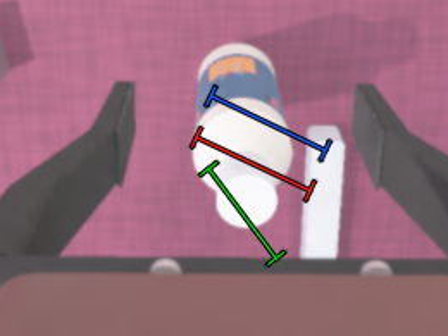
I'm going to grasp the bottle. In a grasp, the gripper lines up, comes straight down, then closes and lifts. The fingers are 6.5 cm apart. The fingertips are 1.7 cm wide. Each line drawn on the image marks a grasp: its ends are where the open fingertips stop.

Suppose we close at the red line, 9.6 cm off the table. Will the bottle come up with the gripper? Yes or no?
Yes
